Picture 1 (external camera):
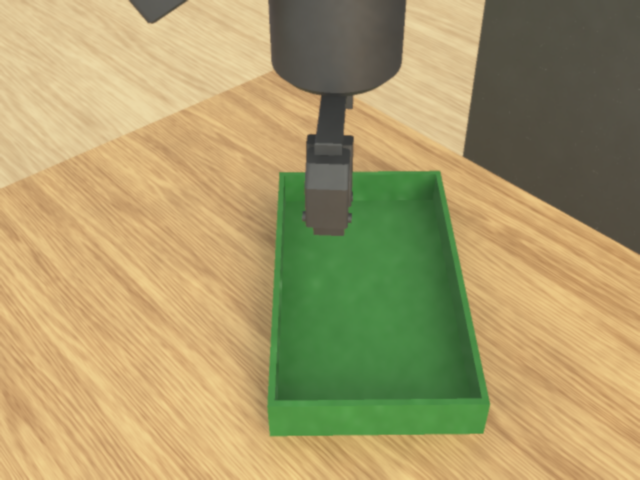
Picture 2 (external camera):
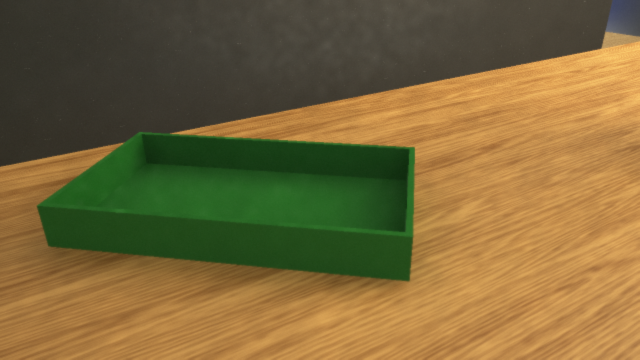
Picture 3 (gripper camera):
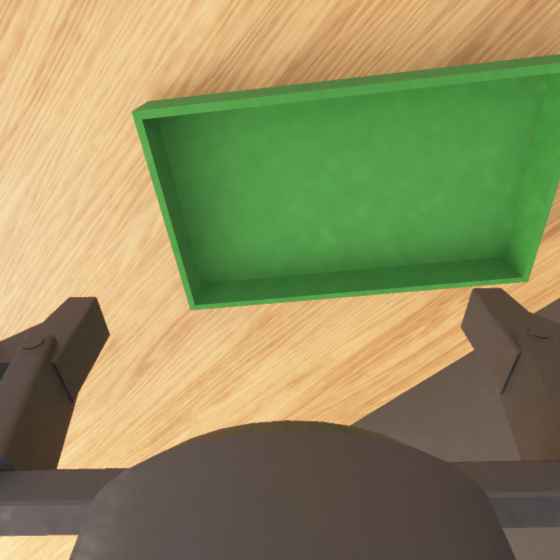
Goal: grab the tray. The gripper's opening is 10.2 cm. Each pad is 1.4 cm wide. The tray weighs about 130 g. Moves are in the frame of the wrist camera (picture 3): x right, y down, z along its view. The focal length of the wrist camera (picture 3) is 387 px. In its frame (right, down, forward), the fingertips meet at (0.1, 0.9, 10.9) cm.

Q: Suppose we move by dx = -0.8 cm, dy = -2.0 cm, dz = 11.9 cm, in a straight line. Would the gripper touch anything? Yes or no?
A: No
